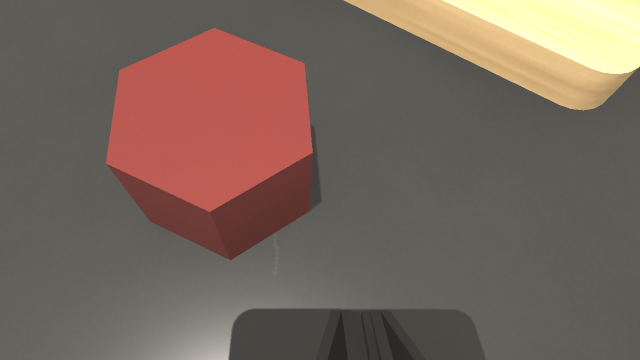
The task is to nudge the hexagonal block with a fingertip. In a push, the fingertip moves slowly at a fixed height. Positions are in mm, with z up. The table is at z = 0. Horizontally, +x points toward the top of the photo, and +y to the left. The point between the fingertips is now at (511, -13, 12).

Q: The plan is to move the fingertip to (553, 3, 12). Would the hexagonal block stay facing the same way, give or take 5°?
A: No.

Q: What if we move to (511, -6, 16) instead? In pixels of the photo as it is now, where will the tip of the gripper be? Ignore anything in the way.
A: (320, 335)
